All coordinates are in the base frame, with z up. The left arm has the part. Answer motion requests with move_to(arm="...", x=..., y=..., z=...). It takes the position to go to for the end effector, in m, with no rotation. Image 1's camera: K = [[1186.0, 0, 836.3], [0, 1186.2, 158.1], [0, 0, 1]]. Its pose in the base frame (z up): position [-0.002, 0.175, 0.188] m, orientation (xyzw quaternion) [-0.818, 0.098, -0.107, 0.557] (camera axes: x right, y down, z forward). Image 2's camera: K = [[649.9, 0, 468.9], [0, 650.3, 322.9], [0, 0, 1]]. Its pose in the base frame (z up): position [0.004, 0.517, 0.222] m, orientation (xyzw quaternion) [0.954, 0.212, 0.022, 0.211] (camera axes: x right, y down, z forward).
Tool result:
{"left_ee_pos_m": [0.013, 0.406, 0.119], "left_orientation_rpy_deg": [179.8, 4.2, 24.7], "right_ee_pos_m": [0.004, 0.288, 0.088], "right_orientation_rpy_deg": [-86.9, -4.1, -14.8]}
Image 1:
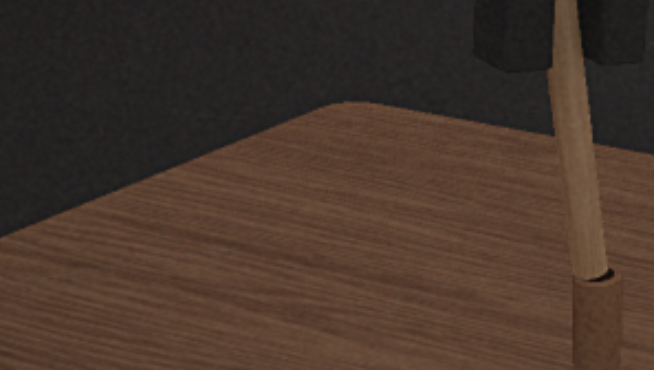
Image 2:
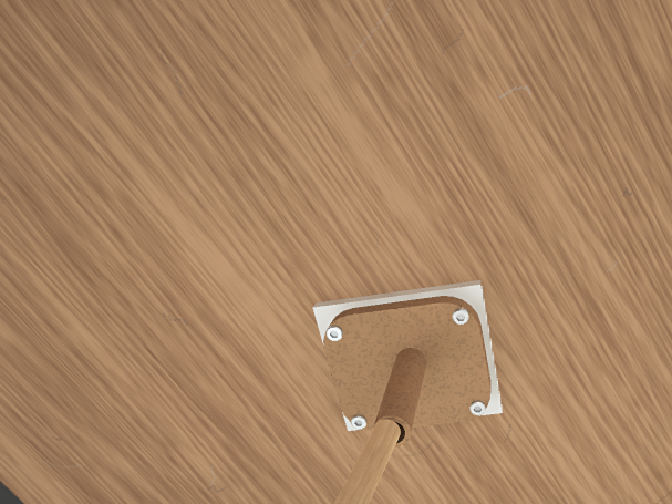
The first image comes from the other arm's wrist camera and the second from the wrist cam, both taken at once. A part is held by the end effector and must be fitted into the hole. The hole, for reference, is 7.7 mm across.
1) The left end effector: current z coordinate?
0.119 m

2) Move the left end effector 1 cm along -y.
move_to(arm="left", x=0.013, y=0.396, z=0.119)

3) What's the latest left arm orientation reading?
[179.8, 4.2, 24.7]
